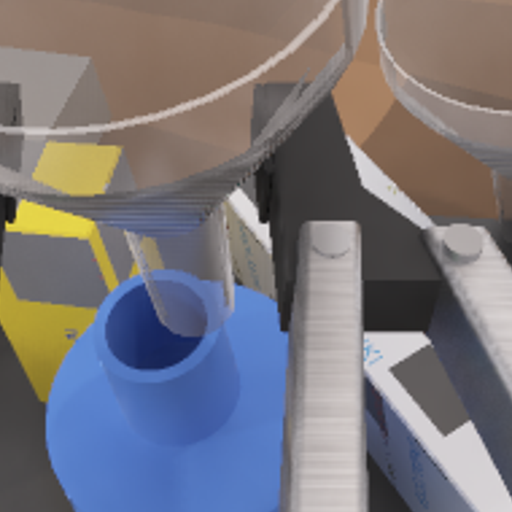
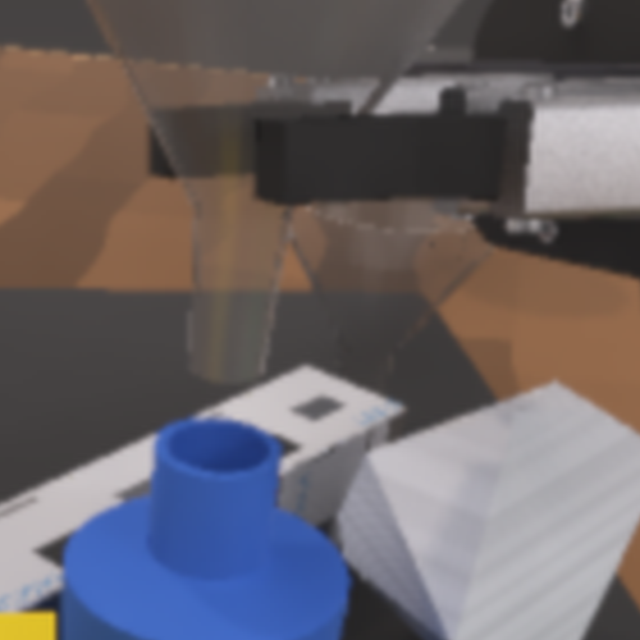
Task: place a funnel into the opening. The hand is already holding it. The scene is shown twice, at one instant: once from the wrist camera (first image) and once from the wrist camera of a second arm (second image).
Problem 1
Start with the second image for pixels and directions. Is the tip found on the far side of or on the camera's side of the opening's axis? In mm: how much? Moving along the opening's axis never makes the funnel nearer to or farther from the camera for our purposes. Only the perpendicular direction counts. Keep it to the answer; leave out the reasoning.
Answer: far side, 8.9 mm
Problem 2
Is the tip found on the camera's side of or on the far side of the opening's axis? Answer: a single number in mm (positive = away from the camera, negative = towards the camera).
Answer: 8.9
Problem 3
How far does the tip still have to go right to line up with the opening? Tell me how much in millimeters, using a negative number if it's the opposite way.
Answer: 0.0
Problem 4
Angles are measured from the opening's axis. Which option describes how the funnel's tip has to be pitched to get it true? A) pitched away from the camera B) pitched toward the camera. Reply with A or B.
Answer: A
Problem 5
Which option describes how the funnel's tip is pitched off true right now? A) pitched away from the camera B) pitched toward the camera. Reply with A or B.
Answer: B
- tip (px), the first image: [195, 301]
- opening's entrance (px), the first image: [155, 323]
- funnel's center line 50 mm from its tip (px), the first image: [135, 67]
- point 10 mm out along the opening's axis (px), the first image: [142, 286]
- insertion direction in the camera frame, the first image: [0.22, 0.75, 0.62]
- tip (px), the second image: [226, 368]
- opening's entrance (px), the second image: [218, 447]
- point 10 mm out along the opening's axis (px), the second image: [223, 390]
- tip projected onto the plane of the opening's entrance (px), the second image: [220, 421]
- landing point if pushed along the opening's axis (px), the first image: [207, 337]
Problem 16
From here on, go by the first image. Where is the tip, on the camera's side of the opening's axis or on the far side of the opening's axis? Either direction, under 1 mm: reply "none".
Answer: camera's side
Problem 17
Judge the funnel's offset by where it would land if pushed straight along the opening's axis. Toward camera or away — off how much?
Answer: 5.7 mm toward the camera.
